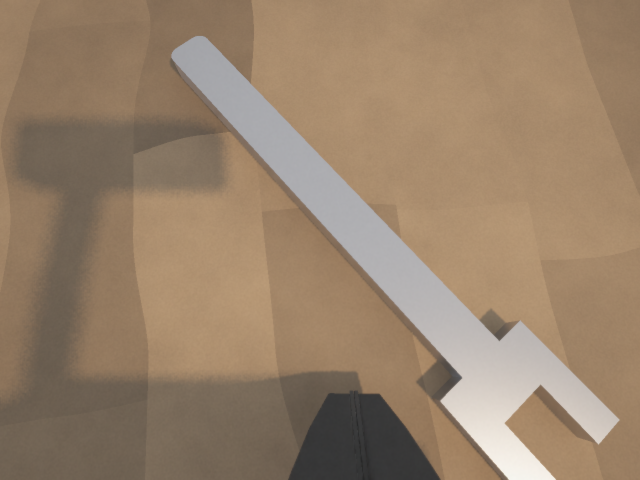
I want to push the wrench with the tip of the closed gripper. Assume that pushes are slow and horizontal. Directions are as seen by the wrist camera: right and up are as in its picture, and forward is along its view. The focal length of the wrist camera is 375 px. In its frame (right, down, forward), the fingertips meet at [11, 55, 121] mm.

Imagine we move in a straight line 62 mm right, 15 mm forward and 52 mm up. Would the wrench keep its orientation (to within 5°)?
No.

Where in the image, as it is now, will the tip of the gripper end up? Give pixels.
[519, 247]

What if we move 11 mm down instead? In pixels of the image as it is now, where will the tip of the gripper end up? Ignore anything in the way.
[352, 446]
